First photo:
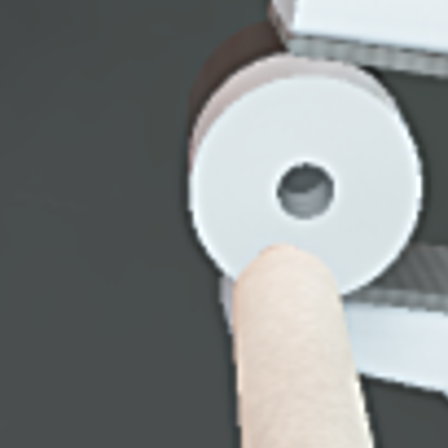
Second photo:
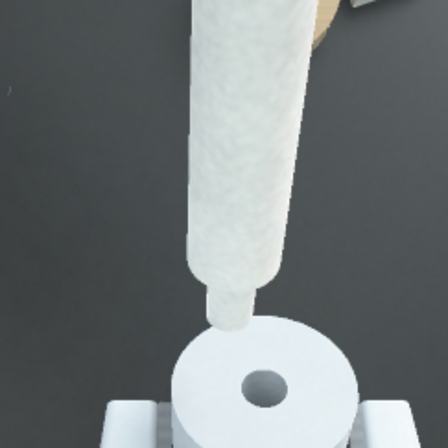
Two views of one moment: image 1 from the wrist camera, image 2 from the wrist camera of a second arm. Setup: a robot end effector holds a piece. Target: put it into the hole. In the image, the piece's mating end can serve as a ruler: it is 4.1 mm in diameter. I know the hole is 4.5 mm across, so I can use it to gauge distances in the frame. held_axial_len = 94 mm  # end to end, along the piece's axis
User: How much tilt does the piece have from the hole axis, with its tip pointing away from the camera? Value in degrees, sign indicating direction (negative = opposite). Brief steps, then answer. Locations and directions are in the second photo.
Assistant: If it were straight, the piece would be seen about 39° from end-on
It's seen about 40° from end-on
Its rear end leans 40 - 39 = 1° away from the camera, so its tip points toward the camera
Answer: -1
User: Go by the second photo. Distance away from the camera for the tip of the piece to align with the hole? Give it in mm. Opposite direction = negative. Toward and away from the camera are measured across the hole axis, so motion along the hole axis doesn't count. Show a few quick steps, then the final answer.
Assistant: The second photo: tip at (229, 314), hole at (264, 388)
The first photo: tip at (281, 269), hole at (305, 191)
Let g be the gap along the axis, d the offset away from the second photo's camera, and s the offset to the right in the second photo
s ≈ -3.9 mm
In the second photo it looks 6.0 mm out along the axis: 0.57 g + 0.82 d + 0.03 s = 6.0
In the first photo it looks 5.1 mm out along the axis: 0.28 g - 0.48 d - 0.83 s = 5.1
Solving: g = 8.9 mm, d = 1.3 mm
Answer: -1.3
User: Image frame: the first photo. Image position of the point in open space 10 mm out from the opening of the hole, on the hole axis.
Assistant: (314, 228)
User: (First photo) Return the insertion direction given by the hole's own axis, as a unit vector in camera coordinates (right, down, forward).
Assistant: [0.00, -0.42, 0.91]
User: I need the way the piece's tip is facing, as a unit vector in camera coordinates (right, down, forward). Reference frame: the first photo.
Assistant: [0.01, -0.42, 0.91]
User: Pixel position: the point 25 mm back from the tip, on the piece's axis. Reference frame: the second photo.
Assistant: (248, 71)
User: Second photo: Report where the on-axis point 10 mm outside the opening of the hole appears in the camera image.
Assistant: (273, 323)
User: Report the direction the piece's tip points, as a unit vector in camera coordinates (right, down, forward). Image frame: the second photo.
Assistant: [-0.01, 0.56, 0.83]
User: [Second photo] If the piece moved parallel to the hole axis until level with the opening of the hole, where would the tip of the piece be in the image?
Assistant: (225, 373)
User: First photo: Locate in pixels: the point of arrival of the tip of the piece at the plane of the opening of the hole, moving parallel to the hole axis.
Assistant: (275, 234)
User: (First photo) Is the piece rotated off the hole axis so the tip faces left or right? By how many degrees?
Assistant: 0°
